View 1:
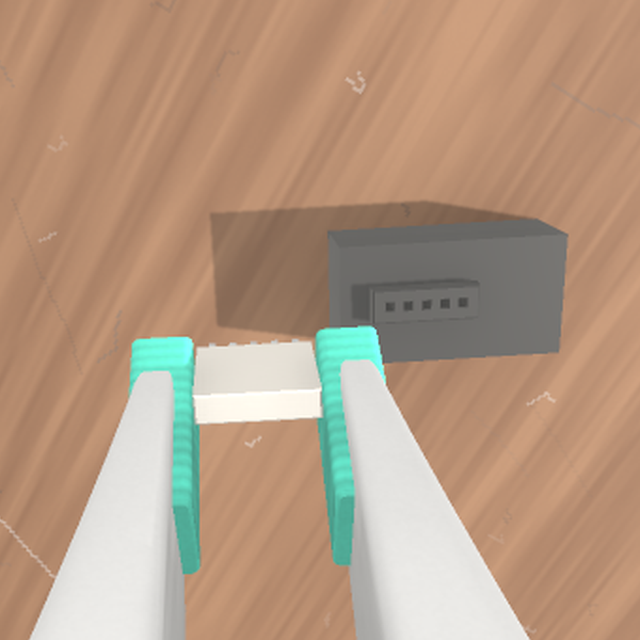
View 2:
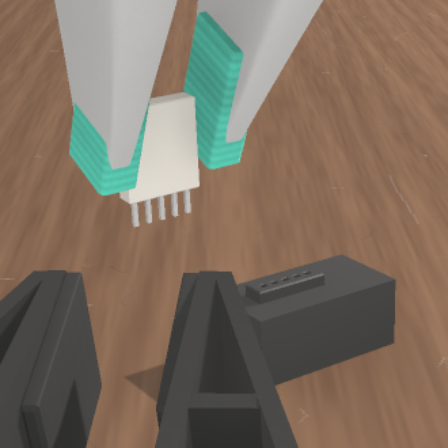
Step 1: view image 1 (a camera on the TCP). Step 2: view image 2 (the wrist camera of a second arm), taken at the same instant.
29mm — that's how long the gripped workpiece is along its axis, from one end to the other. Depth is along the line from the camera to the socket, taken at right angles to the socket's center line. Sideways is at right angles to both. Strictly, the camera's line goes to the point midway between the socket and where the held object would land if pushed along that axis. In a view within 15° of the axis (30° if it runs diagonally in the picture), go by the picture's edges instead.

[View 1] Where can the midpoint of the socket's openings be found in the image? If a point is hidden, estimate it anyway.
[426, 304]
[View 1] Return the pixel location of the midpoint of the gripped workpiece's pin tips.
[253, 344]
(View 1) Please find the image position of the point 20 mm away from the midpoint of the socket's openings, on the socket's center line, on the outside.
[450, 331]
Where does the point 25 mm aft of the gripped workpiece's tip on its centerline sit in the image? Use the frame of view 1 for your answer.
[257, 398]
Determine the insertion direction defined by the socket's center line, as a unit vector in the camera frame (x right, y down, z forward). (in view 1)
[-0.04, -0.39, 0.92]
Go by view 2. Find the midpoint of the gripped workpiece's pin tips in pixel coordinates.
[162, 218]
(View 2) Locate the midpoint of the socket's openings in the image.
[285, 279]
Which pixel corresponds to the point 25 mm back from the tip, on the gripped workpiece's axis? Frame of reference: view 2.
[154, 116]
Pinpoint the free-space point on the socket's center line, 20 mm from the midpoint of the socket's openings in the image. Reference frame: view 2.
[283, 206]
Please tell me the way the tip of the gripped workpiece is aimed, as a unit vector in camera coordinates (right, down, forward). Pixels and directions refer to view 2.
[-0.02, 0.88, 0.47]
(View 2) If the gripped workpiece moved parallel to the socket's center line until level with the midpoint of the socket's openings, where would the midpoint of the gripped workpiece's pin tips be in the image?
[168, 311]
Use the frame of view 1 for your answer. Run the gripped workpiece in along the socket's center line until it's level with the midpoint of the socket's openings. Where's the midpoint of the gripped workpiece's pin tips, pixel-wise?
[248, 310]
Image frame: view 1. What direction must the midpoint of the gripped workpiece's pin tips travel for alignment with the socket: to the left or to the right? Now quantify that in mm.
right, 30 mm
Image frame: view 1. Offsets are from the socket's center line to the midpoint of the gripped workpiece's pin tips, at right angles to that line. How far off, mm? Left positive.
30 mm
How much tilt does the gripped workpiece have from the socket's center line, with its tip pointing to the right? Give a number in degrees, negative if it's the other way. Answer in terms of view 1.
+3
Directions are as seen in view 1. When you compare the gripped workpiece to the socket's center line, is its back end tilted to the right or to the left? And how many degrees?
left, 3°
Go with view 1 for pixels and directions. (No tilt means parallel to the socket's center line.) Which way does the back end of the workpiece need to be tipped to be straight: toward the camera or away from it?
The back end needs to be tipped toward the camera.
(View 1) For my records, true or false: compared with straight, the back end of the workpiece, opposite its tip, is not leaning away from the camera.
False
